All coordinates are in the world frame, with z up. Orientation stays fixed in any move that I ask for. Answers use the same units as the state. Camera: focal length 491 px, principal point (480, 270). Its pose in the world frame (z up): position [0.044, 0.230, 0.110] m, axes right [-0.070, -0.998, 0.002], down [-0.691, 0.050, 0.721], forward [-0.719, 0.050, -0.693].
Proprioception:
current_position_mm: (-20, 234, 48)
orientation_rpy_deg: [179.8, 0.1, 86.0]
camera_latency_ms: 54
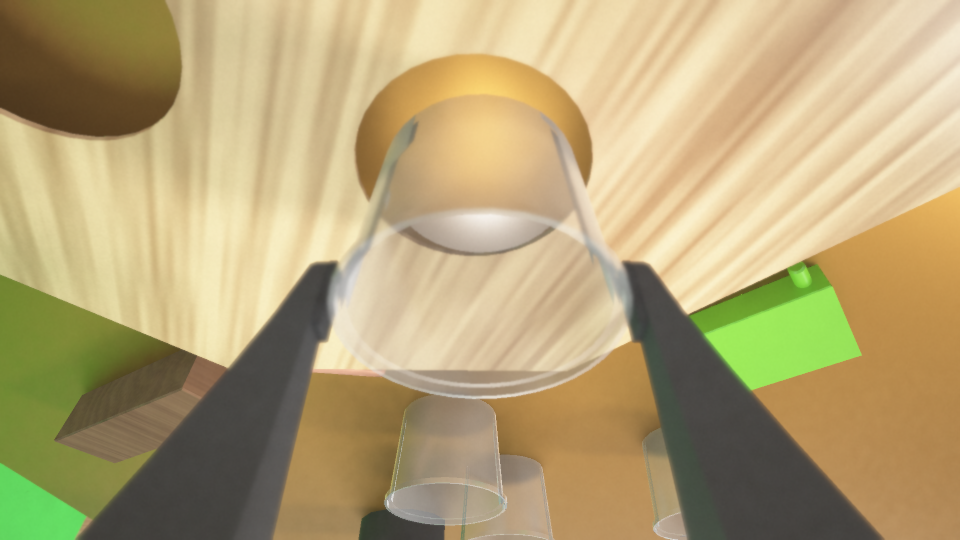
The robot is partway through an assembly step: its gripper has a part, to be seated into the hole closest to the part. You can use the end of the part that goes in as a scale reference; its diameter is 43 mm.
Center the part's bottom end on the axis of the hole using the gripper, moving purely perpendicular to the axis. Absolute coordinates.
(-19, 235, 48)
